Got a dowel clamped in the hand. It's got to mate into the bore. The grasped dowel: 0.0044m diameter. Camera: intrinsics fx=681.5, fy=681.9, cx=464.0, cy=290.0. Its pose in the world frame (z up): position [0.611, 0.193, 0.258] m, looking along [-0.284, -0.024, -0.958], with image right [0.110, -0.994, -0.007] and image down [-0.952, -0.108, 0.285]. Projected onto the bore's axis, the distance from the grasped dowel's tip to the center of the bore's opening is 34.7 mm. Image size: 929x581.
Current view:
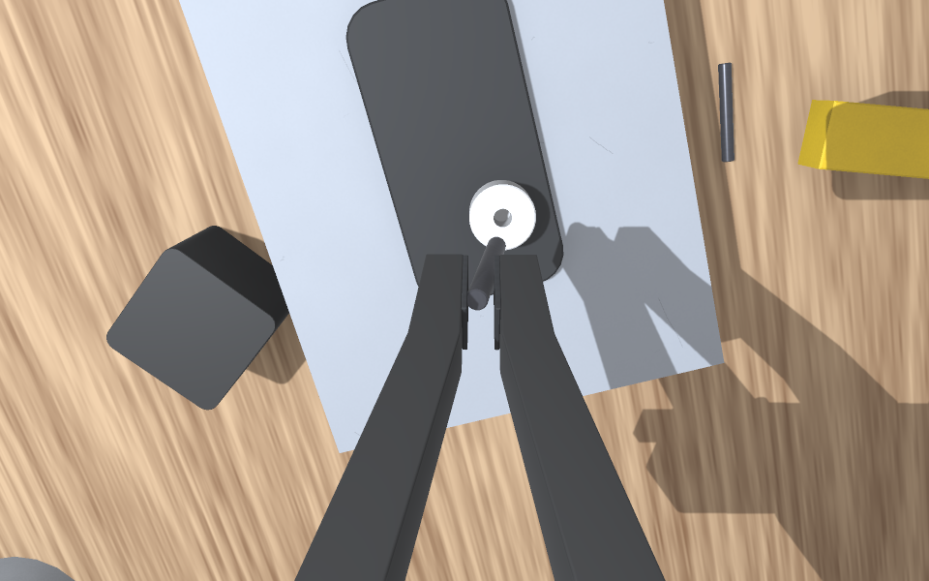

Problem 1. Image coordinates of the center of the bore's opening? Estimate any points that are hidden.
x=502, y=218
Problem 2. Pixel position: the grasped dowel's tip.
x=496, y=245
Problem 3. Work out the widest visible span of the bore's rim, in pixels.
19
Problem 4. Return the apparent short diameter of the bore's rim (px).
18
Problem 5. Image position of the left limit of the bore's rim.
x=493, y=218
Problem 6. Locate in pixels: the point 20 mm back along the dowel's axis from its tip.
x=486, y=274
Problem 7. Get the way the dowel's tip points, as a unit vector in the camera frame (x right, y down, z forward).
[0.16, -0.37, 0.92]
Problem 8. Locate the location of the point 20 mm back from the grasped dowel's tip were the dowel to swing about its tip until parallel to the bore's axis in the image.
x=500, y=266
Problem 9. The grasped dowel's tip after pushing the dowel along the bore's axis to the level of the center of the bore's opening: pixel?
x=492, y=218
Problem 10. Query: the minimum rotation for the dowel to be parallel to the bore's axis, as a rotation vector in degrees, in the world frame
[8, 6, 0]
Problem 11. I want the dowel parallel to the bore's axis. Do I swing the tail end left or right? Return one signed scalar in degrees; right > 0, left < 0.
+9
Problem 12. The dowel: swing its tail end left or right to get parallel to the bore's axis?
Right
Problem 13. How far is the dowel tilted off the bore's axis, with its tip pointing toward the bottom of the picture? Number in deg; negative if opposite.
-5
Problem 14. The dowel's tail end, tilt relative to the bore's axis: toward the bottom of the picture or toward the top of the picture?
Down
